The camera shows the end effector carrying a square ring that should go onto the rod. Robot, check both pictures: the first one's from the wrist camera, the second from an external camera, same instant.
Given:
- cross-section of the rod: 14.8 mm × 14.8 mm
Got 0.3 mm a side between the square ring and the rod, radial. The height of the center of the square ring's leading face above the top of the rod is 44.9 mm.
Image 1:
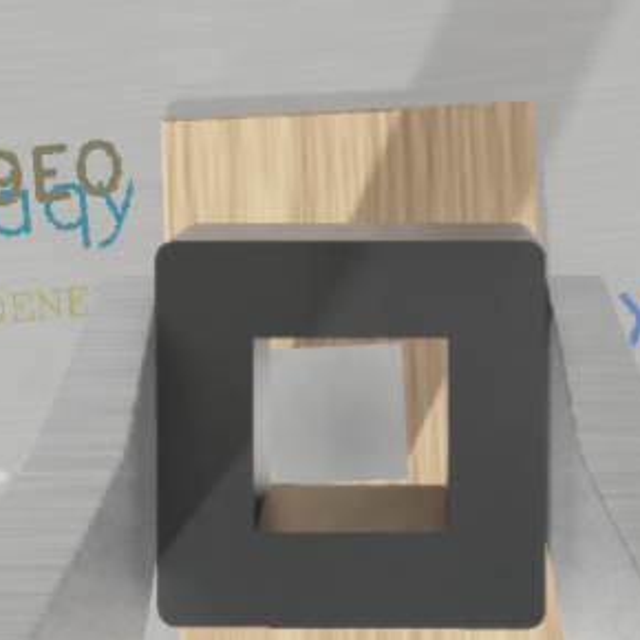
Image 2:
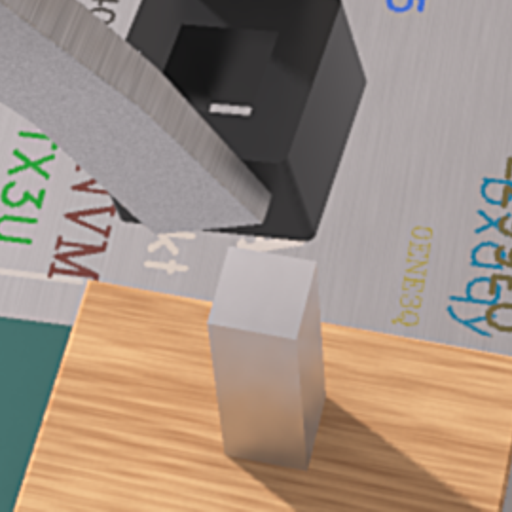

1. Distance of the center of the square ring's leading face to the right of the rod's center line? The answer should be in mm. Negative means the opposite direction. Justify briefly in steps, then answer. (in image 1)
Leading end at (357, 397), rod at (337, 414)
Gap along the axis ≈ 44.9 mm
Pushed straight on, it lands at (356, 411)
Its miss has a component of 19.4 px to the right
Scale that way ≈ 9.1 px/mm
Offset = 19.4 / 9.1 = 2.1 mm
Answer: 2.1
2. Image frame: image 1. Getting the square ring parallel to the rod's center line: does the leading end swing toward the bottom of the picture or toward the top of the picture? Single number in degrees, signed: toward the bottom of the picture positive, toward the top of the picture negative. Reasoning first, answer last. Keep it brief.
Leading end at (357, 397)
10 mm back along its center line: (354, 416)
If it were straight, that would be at (358, 393)
The difference has a component of 22.9 px toward the bottom of the picture
At about 11.98 px/mm, that's 22.9 / 11.98 = 1.9 mm
Its rear end leans asin(1.9 / 10) = 11° that way, so its leading end points toward the top of the picture
Answer: 11
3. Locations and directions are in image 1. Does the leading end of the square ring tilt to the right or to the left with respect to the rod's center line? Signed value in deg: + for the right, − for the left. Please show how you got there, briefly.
Leading end at (357, 397)
10 mm back along its center line: (354, 416)
If it were straight, that would be at (358, 393)
The difference has a component of 3.9 px to the left
At about 11.9 px/mm, that's 3.9 / 11.9 = 0.3 mm
Its rear end leans asin(0.3 / 10) = 2° that way, so its leading end points to the right
Answer: 2
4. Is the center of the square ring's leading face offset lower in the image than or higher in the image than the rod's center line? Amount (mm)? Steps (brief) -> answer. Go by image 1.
Leading end at (357, 397), rod at (337, 414)
Gap along the axis ≈ 44.9 mm
Pushed straight on, it lands at (356, 411)
Its miss has a component of 2.9 px toward the top of the picture
Scale that way ≈ 9.16 px/mm
Offset = 2.9 / 9.16 = 0.3 mm
Answer: 0.3 mm higher
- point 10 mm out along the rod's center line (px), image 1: (336, 411)
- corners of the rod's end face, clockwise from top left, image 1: (267, 349), (401, 343), (408, 479), (272, 485)
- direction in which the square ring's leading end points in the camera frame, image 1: [0.03, -0.04, 1.00]
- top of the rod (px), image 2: (262, 292)
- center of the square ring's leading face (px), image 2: (244, 148)
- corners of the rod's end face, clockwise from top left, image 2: (229, 245), (316, 261), (296, 339), (207, 323)
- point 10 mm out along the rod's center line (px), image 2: (258, 259)
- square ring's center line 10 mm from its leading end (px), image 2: (229, 107)
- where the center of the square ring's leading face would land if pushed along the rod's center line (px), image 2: (260, 303)
